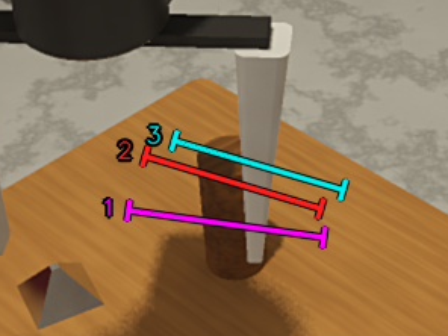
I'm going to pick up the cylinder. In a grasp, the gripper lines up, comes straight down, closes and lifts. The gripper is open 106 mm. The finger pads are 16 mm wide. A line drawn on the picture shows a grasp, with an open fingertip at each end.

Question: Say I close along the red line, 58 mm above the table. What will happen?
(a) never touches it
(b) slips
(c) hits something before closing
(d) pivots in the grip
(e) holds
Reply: e
